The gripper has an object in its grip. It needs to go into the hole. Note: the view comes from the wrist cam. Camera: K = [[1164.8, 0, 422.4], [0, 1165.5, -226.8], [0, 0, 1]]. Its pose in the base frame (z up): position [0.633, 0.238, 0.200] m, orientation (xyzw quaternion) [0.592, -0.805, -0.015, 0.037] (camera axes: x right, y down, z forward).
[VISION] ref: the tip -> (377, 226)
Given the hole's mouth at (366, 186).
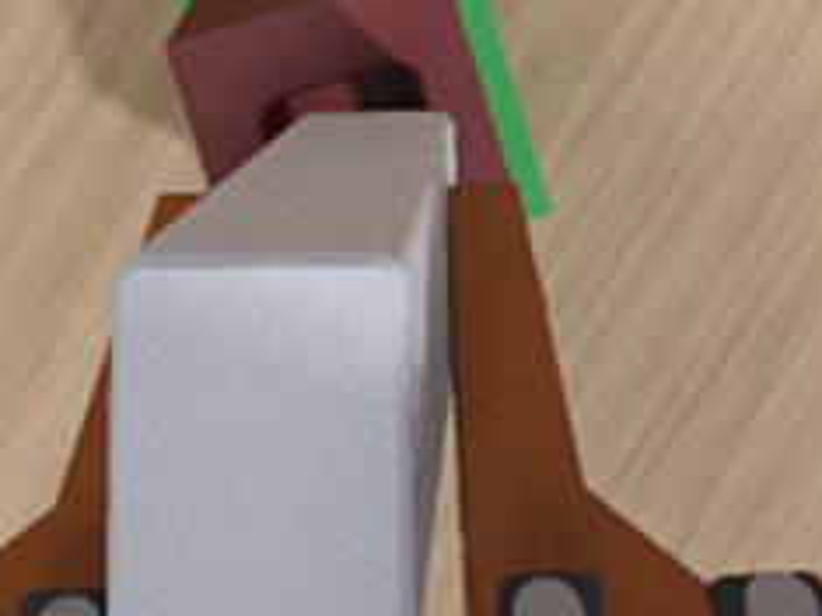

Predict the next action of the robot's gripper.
Swing the object's rear end 6.4 degrees right and 12.8 degrees farther from the camera, pivoting on its tip. Roll it 15.3 degrees counterclockwise, as seen from its rear end. Shift the object 1.3 mm left and 0.7 mm closer to the camera. Then push it straight in.
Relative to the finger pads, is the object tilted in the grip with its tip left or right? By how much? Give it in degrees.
4.3 degrees right
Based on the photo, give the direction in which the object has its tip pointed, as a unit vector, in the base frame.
[-0.24, -0.04, -0.97]
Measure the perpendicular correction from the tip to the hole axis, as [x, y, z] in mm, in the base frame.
[1.1, 1.1, 0.0]
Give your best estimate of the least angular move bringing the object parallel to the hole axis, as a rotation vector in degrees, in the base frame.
[2, -14, 0]
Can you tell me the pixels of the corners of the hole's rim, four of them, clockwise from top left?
(257, 109), (410, 61), (473, 262), (322, 310)
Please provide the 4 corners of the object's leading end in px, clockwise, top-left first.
(303, 119), (447, 116), (453, 336), (305, 337)
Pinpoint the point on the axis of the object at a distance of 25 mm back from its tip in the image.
(349, 284)
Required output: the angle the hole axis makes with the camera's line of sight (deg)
23.4
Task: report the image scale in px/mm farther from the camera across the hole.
7.6
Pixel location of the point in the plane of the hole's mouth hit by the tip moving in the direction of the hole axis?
(376, 191)
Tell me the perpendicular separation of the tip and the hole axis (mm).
1.5
